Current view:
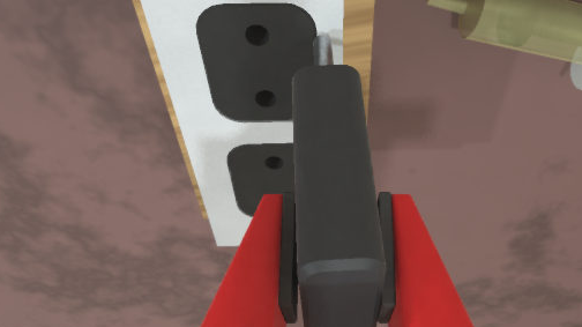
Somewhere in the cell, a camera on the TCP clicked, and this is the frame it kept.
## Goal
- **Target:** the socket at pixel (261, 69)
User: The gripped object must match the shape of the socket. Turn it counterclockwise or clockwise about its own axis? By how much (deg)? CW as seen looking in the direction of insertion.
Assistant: 0.0°
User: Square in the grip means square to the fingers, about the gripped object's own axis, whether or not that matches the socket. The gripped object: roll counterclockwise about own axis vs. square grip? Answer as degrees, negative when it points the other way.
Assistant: -0.3
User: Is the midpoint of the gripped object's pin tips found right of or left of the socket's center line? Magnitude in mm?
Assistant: Right, 15.3 mm
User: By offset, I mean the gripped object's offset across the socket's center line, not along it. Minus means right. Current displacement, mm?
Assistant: -15.3 mm
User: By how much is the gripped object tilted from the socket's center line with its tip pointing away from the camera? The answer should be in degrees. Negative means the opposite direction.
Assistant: -3.8
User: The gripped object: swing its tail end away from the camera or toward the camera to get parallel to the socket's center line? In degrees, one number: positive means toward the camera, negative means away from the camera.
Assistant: 3.8
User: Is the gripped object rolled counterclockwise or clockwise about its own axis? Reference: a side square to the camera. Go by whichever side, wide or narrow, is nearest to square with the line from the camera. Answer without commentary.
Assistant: Clockwise
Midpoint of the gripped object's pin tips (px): (322, 72)
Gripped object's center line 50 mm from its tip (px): (336, 243)
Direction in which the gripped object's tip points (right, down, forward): [-0.07, -0.83, 0.55]
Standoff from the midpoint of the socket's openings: 1.7 mm
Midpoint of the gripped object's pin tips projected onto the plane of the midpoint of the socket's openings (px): (322, 68)
